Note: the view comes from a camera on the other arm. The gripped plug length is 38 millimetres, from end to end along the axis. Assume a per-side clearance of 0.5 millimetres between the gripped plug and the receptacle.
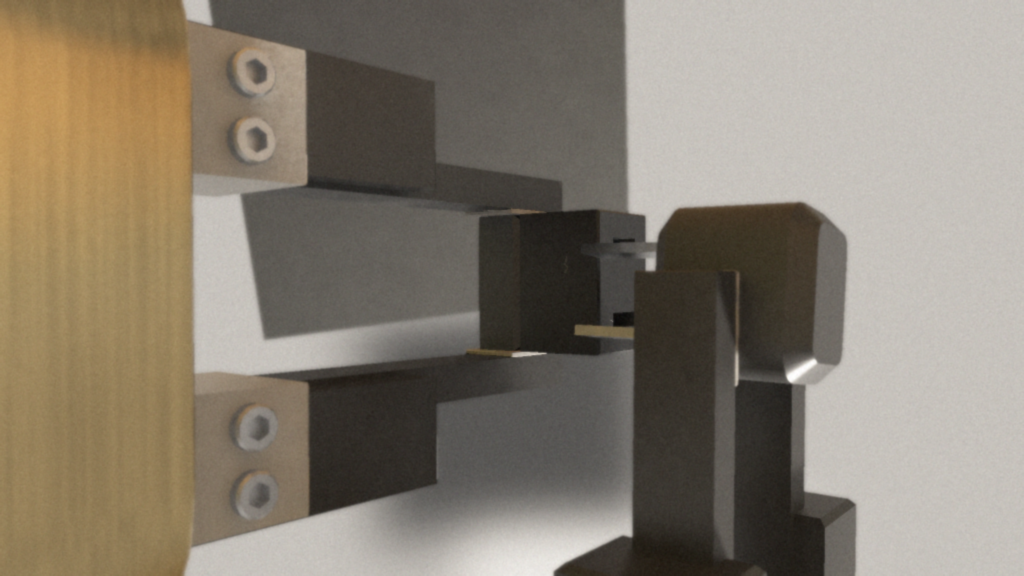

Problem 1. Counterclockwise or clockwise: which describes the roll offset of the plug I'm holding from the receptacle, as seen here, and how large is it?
Clockwise, 7°.
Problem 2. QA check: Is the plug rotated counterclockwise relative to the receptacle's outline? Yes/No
No
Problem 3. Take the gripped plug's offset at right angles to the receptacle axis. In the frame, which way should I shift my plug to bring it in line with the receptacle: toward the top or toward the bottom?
top
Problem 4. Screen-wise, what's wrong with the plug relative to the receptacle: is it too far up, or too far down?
It's too far down on the screen.
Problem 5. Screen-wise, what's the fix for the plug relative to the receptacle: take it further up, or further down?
Take it further up on the screen.
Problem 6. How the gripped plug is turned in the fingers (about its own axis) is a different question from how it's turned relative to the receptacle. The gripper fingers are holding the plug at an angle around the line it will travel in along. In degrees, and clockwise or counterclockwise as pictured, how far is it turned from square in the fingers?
7 degrees, clockwise
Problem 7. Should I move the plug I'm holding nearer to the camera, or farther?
I should move it farther.
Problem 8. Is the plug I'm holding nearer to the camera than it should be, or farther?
It's nearer than it should be.
